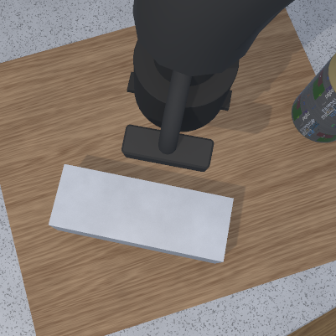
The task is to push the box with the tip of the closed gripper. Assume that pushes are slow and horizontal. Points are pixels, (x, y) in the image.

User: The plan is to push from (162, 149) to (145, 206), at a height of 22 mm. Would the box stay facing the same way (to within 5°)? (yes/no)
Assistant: yes
